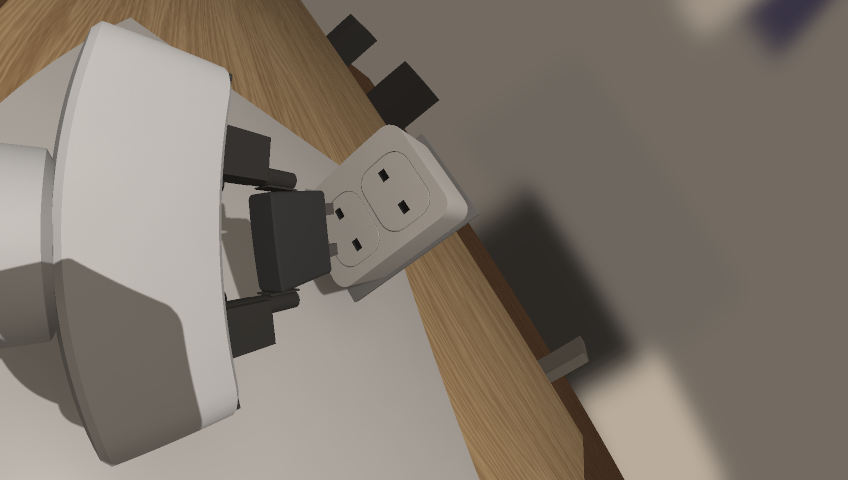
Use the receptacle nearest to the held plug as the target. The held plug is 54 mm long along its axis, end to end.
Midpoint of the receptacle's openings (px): [348, 229]
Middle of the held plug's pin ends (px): [332, 228]
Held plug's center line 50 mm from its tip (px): [270, 242]
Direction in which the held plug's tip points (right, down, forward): [0.26, -0.13, 0.96]
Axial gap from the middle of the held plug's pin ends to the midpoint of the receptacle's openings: 14.4 mm
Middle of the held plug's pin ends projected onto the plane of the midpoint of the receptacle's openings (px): [347, 229]

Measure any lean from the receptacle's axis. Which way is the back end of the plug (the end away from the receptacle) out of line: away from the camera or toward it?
Toward it

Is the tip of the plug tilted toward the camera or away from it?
away

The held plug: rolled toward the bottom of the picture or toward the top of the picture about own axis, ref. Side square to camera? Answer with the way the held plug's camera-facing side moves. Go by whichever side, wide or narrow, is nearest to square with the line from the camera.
Down

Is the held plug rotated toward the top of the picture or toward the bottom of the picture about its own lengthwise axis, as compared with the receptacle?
Down

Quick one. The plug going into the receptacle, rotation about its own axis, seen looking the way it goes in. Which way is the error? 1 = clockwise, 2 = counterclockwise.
1
